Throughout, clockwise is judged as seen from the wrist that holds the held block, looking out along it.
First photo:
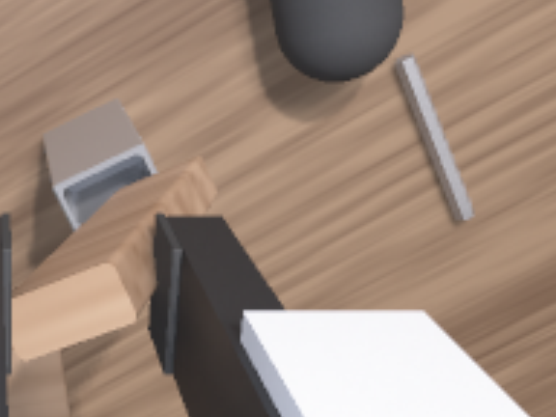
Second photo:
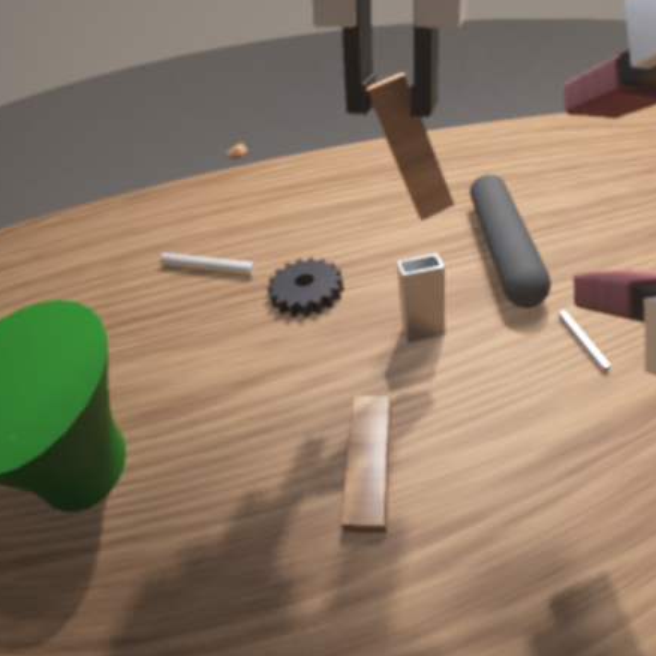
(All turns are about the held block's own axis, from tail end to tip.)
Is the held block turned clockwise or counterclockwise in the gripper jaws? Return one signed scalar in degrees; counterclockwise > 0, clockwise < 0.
28
